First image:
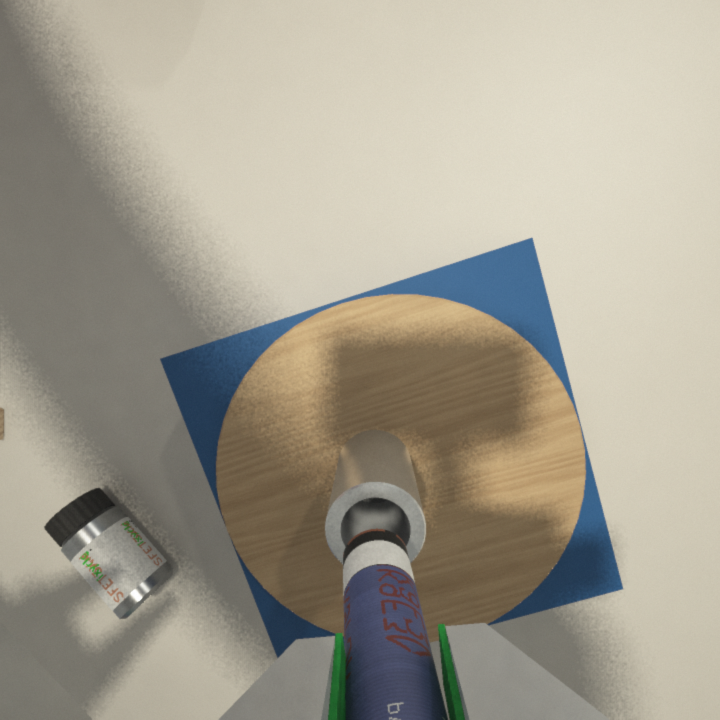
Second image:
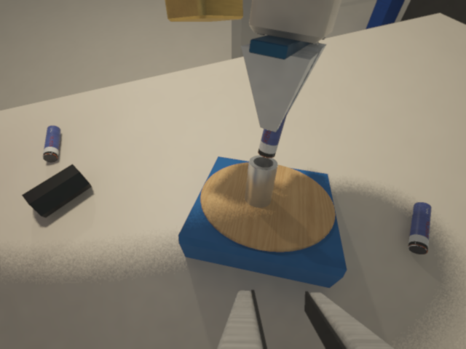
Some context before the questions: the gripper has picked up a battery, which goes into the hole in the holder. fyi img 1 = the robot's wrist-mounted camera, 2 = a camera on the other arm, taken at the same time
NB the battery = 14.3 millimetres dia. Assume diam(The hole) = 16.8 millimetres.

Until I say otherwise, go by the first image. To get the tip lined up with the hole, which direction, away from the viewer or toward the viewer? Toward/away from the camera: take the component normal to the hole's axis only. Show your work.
The first image: tip at [375, 556], hole at [375, 530]
The second image: tip at [266, 154], hole at [263, 162]
Let g be the gap along the axis, d the offset away from the first image's camera, and s the offset to the right in the first image
s ≈ -0.1 mm
In the first image it looks 5.3 mm out along the axis: 0.51 g + 0.86 d = 5.3
In the second image it looks 6.7 mm out along the axis: 0.86 g - 0.16 d + 0.49 s = 6.7
Solving: g = 8.1 mm, d = 1.4 mm
So: Toward
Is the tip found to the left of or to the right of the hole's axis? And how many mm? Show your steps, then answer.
Tip at [375, 556], hole at [375, 530]
Gap along the axis ≈ 8.2 mm
Pushed straight in, it lands at [375, 535]
Its miss has a component of 0.6 px to the left
Scale that way ≈ 4.18 px/mm
Offset = 0.6 / 4.18 = 0.1 mm
So: Left, 0.1 mm
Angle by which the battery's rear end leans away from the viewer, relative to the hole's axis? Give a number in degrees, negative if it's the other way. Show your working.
Tip at [375, 556]
30 mm back along its center line: [392, 689]
If it were straight, that would be at [376, 677]
The difference has a component of 12.8 px away from the viewer
At about 5.83 px/mm, that's 12.8 / 5.83 = 2.2 mm
Its rear end leans asin(2.2 / 30) = 4° that way, so its tip points toward the viewer
So: 4
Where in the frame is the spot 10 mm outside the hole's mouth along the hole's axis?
[375, 555]
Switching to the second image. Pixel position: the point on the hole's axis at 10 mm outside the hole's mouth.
[265, 151]
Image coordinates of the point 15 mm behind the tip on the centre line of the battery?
[270, 137]
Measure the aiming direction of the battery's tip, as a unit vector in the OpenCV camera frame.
[-0.17, 0.83, 0.53]
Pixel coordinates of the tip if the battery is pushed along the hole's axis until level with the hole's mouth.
[264, 162]
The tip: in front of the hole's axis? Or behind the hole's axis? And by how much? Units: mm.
In front, 0.5 mm
